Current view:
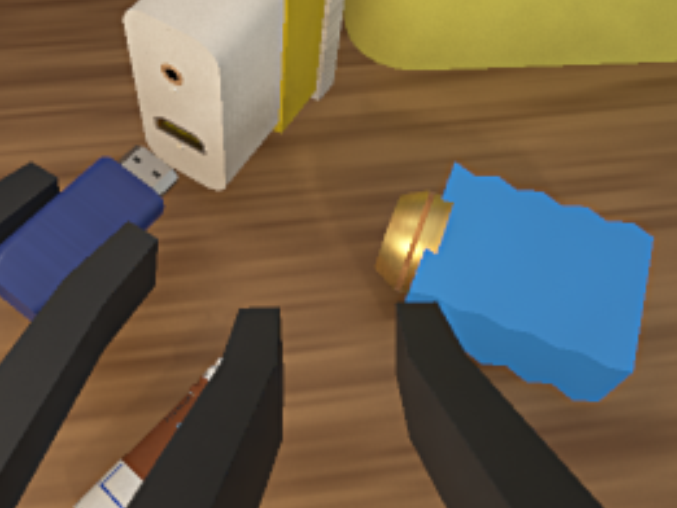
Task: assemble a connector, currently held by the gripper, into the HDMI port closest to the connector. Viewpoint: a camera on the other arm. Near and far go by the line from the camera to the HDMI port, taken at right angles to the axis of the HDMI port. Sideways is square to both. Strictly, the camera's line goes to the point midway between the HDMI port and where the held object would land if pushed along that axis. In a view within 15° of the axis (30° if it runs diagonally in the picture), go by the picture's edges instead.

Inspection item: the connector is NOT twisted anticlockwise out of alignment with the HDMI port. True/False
True
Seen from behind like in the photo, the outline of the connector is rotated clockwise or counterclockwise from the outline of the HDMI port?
clockwise
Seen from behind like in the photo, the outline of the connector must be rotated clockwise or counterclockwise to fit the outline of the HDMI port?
counterclockwise
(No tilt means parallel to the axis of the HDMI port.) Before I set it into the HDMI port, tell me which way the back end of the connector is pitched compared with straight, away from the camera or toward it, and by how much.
Toward the camera by 4°
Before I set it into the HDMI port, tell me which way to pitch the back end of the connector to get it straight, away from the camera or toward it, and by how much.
Away from the camera by 4°
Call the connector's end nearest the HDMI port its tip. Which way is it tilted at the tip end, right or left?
right
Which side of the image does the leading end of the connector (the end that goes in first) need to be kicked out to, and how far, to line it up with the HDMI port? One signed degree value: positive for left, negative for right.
4°
